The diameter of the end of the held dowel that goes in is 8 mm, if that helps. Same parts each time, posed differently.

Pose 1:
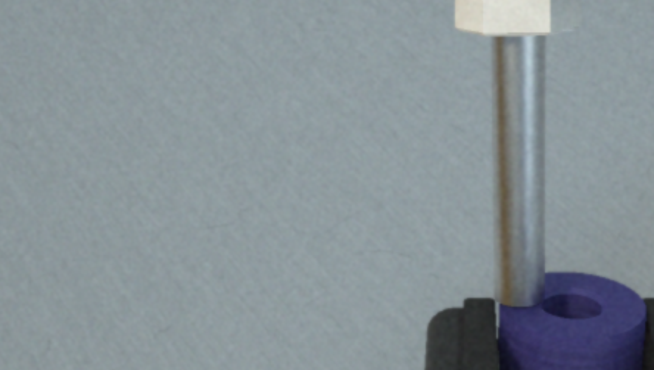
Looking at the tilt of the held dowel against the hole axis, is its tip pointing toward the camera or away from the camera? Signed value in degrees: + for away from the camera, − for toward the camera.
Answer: -3
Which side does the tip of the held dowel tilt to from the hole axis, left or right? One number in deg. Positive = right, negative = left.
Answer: 2
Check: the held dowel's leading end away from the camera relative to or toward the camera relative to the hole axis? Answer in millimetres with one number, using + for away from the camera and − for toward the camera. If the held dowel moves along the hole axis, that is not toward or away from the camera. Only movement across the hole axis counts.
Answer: -1
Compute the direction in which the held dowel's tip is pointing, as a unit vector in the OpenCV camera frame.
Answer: [0.02, 0.98, 0.21]
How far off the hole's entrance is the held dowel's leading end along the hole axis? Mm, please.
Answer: 0 mm

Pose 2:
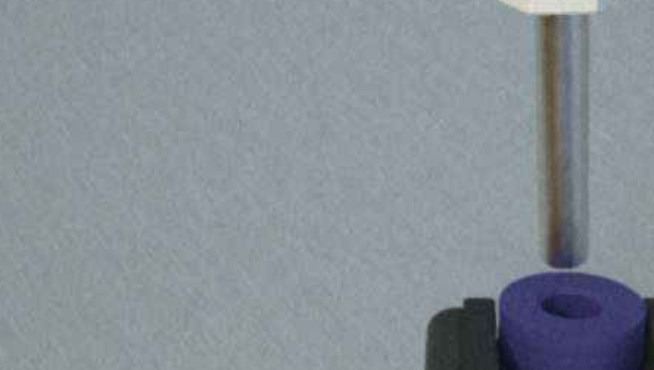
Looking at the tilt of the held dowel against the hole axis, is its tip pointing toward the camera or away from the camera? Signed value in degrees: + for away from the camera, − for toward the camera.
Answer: 7
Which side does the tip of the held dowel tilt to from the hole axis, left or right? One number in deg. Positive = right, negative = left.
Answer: 3
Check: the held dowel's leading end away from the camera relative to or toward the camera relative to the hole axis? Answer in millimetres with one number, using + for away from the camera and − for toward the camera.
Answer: 5
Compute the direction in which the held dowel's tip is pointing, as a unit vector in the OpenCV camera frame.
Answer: [0.05, 0.93, 0.38]
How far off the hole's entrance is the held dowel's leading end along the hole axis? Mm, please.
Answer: 5 mm

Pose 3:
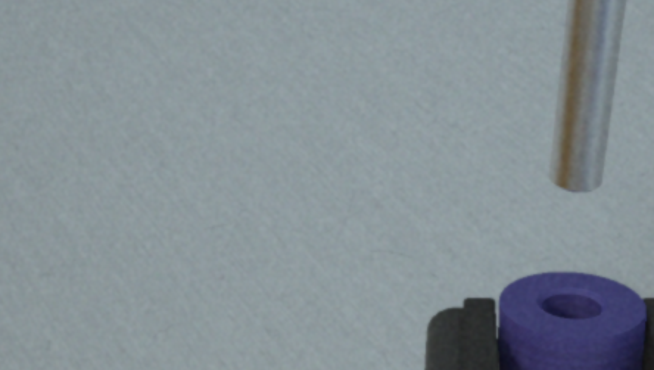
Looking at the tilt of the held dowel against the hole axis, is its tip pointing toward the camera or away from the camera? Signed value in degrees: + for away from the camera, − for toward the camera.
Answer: 6
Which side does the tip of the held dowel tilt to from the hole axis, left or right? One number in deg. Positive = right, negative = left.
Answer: -4
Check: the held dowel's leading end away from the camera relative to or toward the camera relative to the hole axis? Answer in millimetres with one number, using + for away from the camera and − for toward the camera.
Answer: -1
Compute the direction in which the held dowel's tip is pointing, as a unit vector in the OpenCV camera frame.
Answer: [-0.06, 0.92, 0.38]
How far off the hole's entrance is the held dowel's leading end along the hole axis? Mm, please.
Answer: 20 mm

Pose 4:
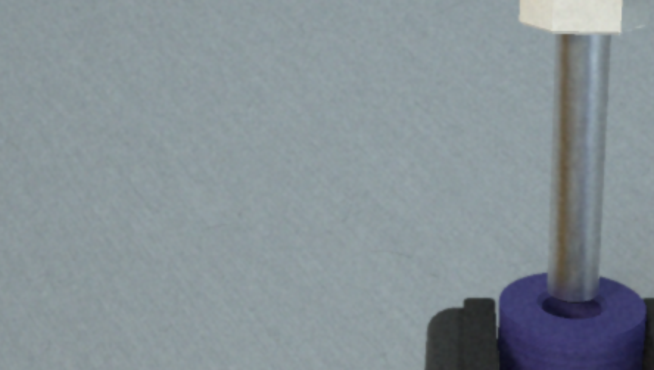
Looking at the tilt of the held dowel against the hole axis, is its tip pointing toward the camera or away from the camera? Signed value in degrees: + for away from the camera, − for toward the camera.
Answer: 0
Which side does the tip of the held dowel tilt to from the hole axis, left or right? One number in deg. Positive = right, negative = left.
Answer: 1
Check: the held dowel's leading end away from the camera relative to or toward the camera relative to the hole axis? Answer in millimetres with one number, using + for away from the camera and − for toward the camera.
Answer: 0
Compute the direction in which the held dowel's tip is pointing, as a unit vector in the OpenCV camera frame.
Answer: [0.00, 0.96, 0.28]
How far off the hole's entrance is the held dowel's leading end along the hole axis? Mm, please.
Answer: 2 mm

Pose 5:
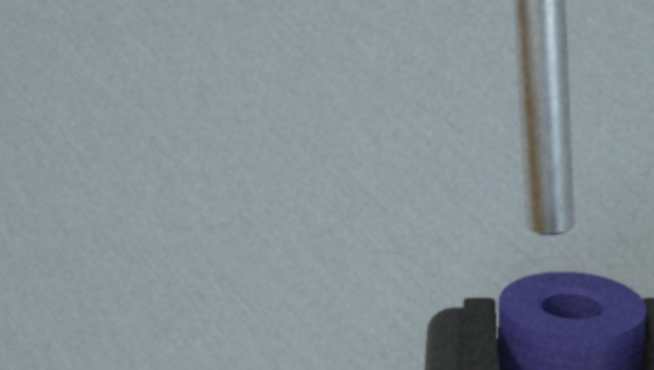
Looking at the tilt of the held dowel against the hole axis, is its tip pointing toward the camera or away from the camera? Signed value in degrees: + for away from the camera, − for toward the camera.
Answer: -2
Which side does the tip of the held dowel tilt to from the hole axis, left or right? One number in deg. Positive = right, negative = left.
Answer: 5
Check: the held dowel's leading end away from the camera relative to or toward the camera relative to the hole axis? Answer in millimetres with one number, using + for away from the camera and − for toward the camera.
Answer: 7
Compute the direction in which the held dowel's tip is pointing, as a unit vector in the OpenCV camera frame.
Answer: [0.07, 0.97, 0.23]
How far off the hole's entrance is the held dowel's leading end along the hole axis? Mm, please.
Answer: 10 mm
